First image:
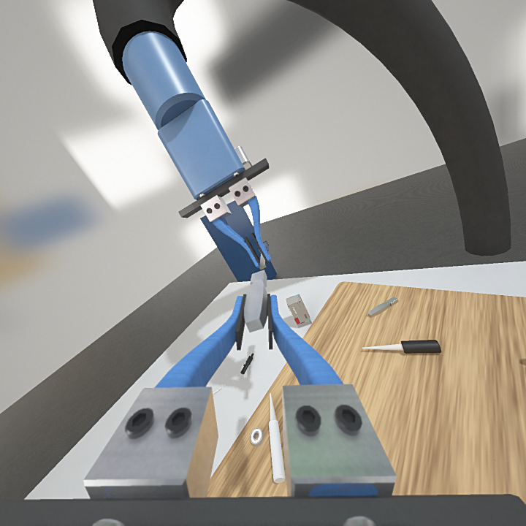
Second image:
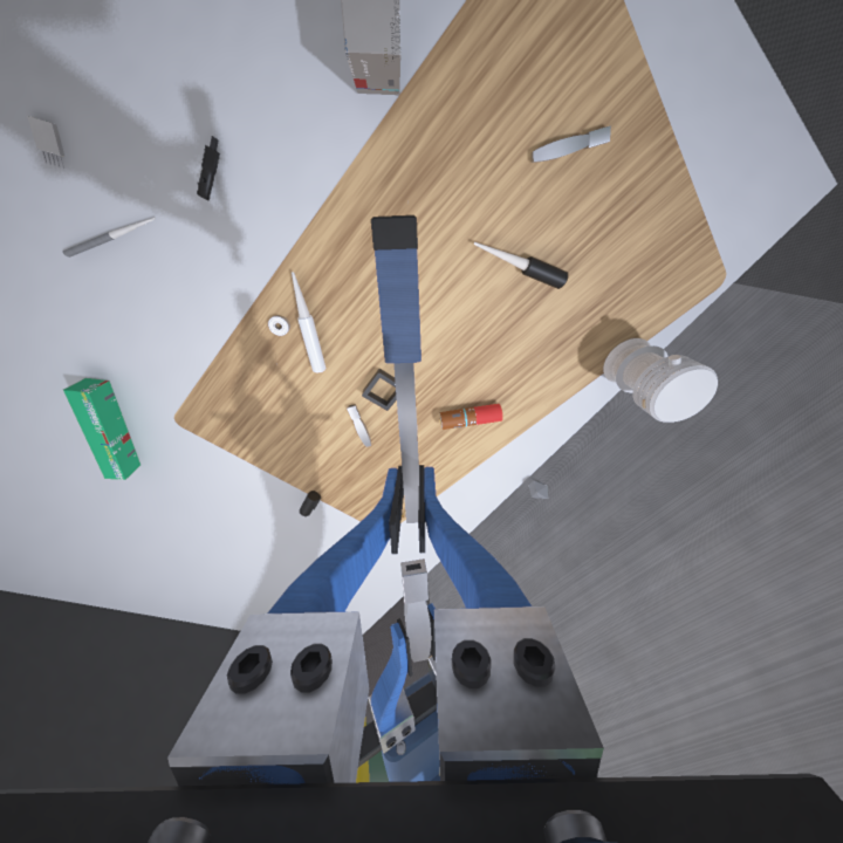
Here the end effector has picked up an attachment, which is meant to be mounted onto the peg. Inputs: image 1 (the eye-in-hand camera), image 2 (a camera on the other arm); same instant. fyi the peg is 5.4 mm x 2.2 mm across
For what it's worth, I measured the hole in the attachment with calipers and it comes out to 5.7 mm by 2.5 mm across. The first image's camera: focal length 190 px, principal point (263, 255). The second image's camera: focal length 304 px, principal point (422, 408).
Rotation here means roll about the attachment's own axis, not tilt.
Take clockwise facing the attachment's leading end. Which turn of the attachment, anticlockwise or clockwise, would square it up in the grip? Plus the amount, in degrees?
Anticlockwise, 18.5°
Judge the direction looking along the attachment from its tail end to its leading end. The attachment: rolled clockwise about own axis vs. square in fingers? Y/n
No
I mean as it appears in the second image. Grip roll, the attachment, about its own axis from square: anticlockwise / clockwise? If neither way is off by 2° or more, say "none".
Clockwise
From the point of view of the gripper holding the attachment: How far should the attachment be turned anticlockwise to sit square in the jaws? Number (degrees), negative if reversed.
-18.5
